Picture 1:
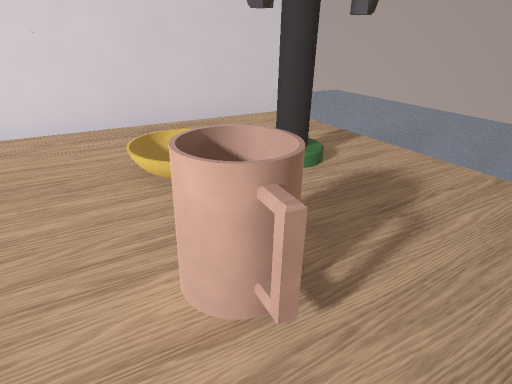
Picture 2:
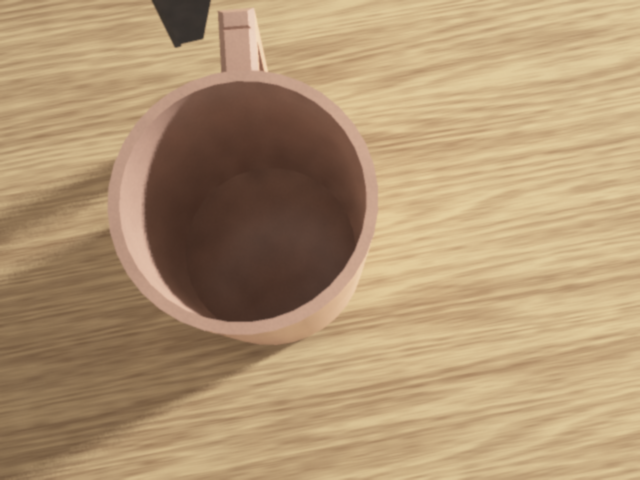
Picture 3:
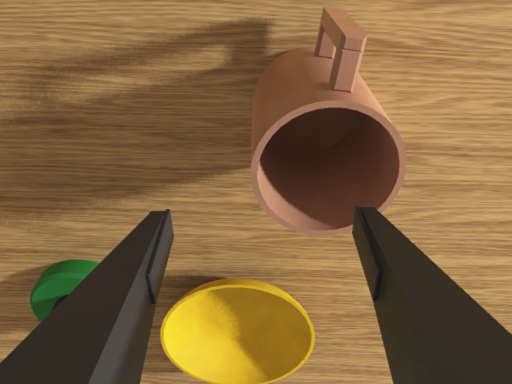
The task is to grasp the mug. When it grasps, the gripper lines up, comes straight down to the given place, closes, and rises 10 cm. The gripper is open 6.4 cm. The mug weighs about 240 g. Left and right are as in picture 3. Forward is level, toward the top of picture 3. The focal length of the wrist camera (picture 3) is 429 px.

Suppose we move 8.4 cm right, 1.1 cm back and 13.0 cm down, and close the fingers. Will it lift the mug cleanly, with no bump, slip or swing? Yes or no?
Yes
